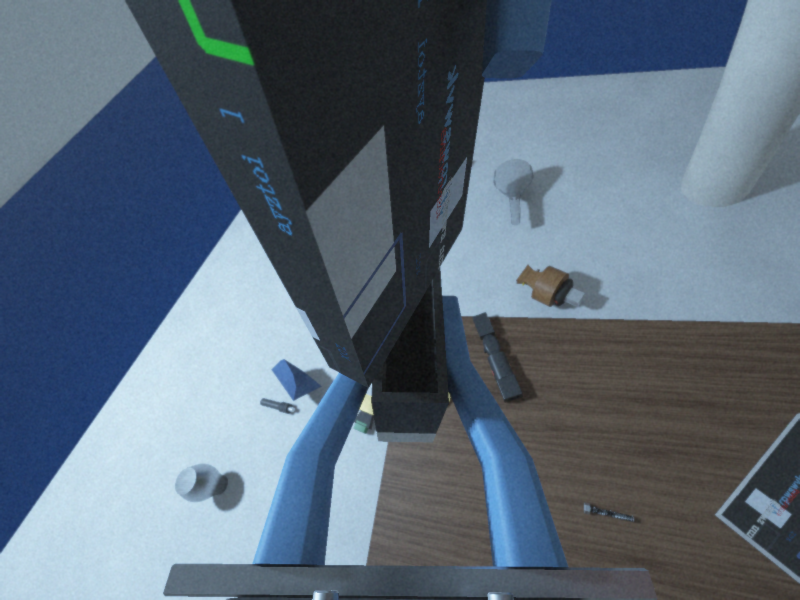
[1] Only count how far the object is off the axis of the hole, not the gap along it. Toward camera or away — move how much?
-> 2.1 mm away from the camera.
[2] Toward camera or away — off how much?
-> 2.1 mm toward the camera.
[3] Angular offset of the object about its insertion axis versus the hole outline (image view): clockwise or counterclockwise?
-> clockwise
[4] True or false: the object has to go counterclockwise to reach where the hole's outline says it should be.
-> True.
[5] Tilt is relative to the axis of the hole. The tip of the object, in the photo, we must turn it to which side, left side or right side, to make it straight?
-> left
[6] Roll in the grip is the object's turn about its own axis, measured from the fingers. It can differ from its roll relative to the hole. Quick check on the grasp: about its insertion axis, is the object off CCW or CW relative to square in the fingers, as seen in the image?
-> CW
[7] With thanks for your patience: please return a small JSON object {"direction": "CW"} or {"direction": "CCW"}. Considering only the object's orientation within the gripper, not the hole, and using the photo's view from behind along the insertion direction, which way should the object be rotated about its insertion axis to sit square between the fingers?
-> {"direction": "CCW"}
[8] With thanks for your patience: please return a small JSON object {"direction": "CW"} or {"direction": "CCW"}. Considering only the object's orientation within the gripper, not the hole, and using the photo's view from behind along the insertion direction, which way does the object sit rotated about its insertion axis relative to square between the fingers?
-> {"direction": "CW"}
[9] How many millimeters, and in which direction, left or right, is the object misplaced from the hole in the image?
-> 2.1 mm, left
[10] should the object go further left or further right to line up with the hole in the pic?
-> further right
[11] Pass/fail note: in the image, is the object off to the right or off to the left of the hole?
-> Off to the left
